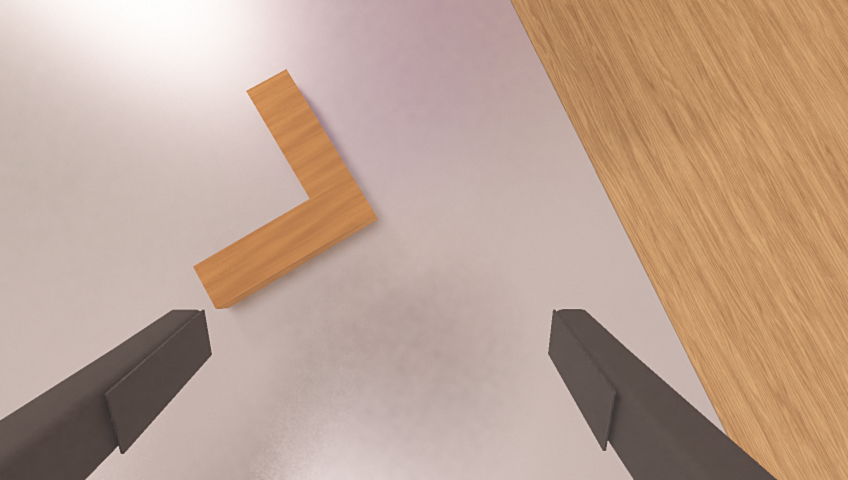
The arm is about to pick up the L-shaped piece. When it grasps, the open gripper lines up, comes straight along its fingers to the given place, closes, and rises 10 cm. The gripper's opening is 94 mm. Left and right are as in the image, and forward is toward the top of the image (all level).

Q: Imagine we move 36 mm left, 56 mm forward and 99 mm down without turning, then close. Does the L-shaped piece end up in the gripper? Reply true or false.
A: true

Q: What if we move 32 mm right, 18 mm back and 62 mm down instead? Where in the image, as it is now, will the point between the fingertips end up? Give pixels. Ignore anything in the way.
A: (467, 363)

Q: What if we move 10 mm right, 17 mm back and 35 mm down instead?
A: (415, 373)

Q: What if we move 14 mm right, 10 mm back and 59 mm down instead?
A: (426, 345)

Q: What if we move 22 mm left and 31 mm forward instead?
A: (304, 221)

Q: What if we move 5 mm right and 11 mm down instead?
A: (399, 327)

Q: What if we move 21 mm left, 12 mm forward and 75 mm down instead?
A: (350, 292)

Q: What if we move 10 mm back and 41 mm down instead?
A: (390, 350)

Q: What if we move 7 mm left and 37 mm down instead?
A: (371, 323)
